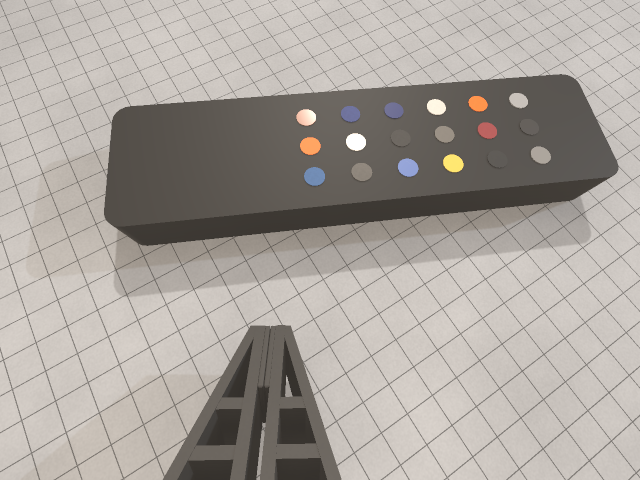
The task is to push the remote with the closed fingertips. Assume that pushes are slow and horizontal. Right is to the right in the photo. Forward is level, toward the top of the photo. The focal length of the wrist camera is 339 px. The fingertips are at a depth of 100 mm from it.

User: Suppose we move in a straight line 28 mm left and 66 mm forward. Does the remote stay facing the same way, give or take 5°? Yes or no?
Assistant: No
